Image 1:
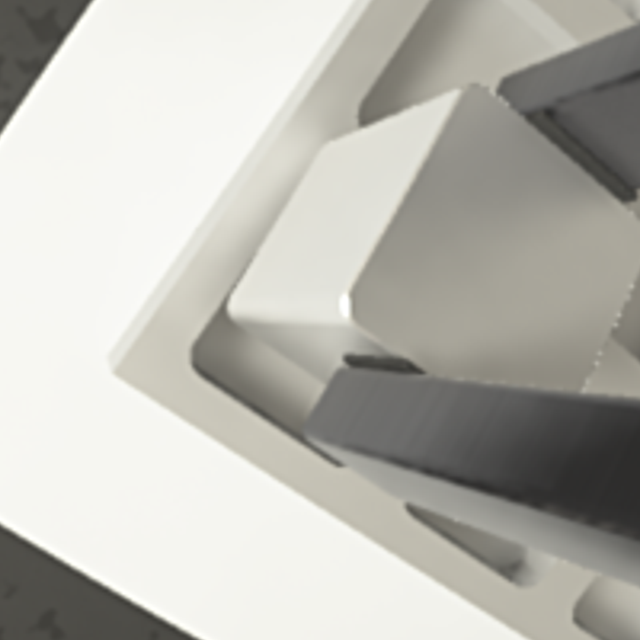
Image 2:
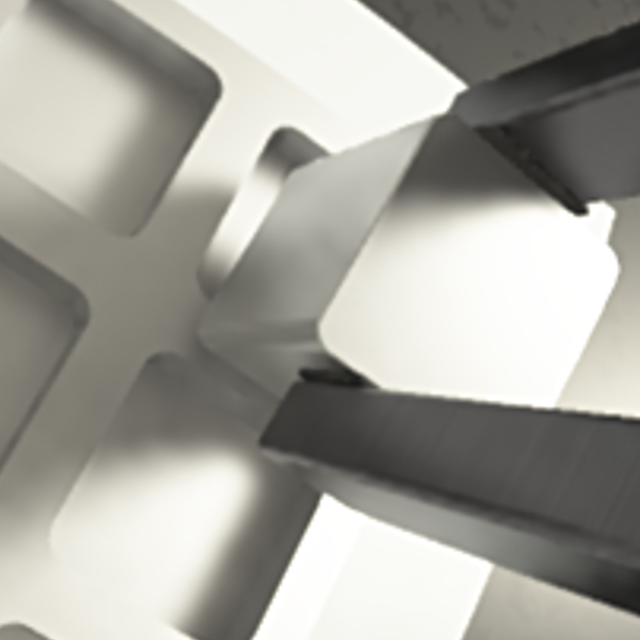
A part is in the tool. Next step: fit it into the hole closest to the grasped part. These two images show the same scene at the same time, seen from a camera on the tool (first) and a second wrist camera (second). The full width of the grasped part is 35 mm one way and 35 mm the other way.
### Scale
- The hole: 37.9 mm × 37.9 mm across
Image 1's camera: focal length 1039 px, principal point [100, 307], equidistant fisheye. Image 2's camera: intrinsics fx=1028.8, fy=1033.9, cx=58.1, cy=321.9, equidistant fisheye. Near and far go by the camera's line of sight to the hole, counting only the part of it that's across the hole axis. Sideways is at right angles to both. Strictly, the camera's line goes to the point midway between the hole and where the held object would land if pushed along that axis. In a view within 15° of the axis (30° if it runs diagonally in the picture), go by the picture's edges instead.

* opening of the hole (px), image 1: [332, 331]
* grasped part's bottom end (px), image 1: [360, 281]
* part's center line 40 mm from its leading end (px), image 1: [483, 272]
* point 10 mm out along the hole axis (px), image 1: [350, 345]
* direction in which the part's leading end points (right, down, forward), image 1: [-0.17, 0.01, 0.99]
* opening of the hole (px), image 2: [324, 258]
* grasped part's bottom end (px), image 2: [328, 305]
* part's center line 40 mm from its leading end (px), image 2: [452, 298]
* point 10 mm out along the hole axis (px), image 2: [353, 242]
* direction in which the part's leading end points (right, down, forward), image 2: [-0.17, 0.01, 0.99]
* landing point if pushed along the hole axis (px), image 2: [315, 311]
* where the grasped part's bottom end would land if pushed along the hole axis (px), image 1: [352, 277]
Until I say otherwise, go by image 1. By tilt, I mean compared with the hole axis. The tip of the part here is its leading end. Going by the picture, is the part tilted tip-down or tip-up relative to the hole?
tip-down
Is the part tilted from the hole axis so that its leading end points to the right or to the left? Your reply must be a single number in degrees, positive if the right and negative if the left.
-6
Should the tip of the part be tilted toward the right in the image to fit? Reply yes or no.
yes
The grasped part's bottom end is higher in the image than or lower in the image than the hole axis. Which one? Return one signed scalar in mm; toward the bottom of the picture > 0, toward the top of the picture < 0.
-9.4
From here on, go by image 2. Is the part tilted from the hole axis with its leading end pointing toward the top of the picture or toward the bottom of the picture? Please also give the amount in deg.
up, 8°
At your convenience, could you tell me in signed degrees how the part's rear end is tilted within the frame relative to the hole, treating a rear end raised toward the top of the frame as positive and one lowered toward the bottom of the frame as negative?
-8°
